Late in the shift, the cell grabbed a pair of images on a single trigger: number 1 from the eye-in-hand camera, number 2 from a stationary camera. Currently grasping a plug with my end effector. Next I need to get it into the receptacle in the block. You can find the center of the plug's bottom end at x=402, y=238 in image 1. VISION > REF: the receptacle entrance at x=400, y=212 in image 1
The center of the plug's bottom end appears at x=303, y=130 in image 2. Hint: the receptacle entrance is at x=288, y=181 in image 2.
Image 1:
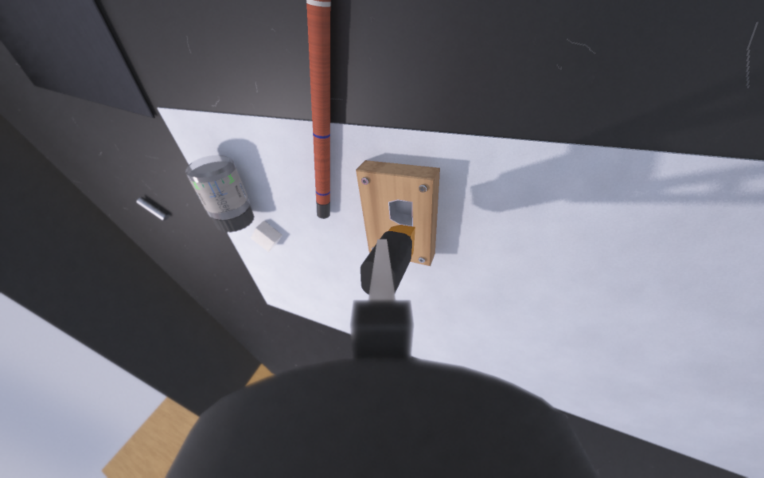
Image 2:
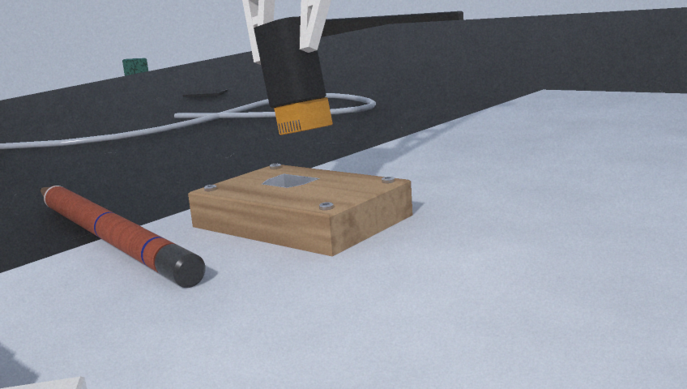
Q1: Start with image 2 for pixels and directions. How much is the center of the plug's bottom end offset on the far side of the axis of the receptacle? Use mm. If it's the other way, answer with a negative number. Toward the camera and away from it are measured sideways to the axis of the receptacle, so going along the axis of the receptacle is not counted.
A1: +2.7
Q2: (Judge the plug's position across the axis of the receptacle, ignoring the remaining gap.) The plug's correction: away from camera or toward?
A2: Toward the camera.
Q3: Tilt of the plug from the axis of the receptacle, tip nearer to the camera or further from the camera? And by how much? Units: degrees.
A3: 9° nearer
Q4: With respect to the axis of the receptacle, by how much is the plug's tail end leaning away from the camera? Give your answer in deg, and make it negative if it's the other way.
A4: +9
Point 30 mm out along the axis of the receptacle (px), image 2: x=279, y=95
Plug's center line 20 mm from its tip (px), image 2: x=292, y=73
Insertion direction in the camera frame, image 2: [0.07, 0.96, 0.27]
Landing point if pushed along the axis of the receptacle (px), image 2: x=308, y=177
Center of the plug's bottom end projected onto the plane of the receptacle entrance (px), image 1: x=412, y=219
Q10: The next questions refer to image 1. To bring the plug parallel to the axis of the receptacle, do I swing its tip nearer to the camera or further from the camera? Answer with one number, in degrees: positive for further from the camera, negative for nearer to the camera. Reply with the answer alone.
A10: -11
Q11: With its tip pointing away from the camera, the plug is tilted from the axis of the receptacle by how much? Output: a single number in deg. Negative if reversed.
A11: +11
